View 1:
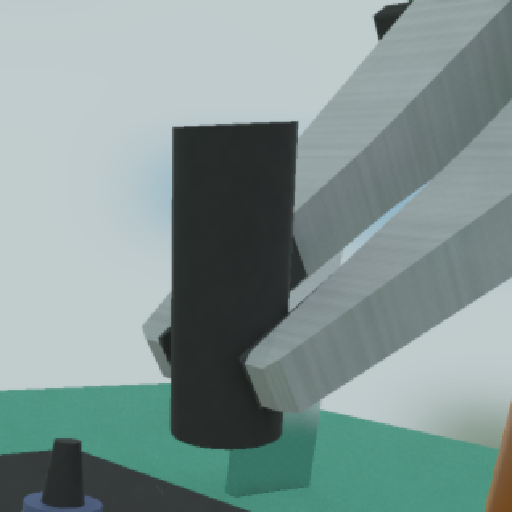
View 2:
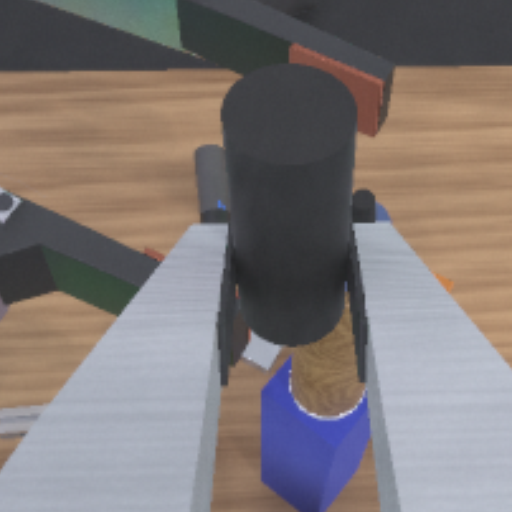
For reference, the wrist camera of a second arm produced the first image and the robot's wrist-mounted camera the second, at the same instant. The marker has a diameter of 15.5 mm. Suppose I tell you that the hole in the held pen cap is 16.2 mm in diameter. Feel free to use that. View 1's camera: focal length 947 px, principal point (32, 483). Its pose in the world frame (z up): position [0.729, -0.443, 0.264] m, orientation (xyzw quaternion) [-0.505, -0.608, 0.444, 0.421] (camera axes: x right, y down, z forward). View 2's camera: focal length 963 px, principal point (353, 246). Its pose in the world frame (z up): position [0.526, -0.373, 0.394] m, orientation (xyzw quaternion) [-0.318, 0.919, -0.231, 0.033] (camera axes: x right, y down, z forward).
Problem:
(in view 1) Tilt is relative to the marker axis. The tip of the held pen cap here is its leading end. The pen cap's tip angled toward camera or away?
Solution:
away
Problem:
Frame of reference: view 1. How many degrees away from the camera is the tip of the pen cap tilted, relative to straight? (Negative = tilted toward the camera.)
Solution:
7°
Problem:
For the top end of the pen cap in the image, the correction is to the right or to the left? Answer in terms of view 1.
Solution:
right
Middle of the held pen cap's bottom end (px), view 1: (225, 432)
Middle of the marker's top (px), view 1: (67, 440)
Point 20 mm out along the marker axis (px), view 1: (76, 323)
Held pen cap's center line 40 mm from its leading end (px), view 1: (232, 190)
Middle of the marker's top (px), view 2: (363, 199)
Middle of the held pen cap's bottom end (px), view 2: (292, 301)
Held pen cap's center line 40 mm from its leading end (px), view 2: (290, 157)
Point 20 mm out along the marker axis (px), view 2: (374, 143)
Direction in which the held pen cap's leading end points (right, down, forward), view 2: [-0.04, 0.57, 0.82]
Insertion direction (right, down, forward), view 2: [-0.09, 0.45, 0.89]
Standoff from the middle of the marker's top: 3.1 mm
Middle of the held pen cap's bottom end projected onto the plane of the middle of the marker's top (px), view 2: (291, 308)
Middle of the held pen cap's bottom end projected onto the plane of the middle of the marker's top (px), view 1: (223, 450)
